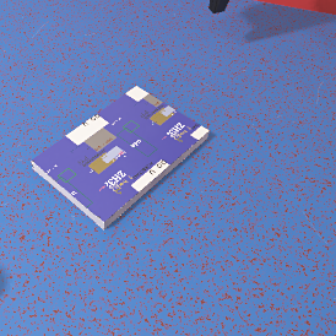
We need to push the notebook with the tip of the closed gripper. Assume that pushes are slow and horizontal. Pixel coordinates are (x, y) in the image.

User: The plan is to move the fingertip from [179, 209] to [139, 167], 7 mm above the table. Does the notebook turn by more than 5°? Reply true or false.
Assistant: false
